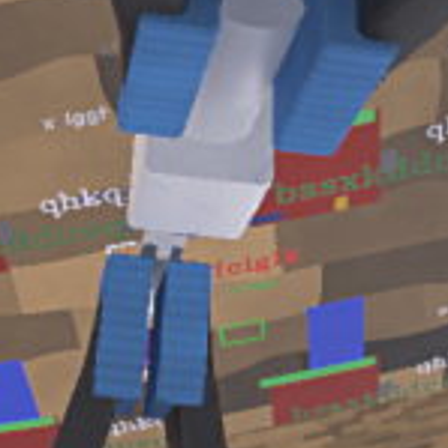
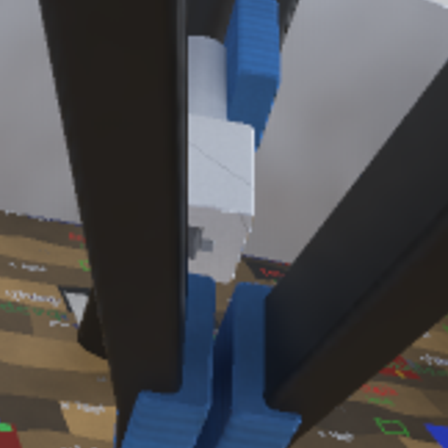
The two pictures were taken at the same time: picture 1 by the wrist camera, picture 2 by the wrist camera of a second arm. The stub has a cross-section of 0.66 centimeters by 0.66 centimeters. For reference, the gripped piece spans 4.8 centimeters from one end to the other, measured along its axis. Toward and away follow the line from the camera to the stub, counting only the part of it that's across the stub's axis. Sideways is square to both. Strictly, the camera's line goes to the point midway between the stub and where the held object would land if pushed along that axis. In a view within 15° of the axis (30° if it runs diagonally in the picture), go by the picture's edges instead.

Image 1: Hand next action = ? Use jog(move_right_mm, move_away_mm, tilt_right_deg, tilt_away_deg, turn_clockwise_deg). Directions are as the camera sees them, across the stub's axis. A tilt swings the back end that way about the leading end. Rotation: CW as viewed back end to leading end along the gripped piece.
jog(0.0, 0.1, 0, 0, 0)
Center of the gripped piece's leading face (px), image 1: (187, 181)
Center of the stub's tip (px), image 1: (164, 239)
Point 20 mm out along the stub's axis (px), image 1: (183, 191)
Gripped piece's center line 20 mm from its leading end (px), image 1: (212, 119)
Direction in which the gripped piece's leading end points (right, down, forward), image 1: [-0.08, 0.54, 0.84]
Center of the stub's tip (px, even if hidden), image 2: (183, 374)
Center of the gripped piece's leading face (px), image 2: (190, 242)
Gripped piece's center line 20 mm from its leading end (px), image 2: (195, 151)
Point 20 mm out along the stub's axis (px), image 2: (189, 262)
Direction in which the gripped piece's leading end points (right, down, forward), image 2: [-0.10, 0.81, -0.57]
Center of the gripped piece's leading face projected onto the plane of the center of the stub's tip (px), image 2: (183, 374)
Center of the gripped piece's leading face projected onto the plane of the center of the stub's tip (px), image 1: (164, 239)
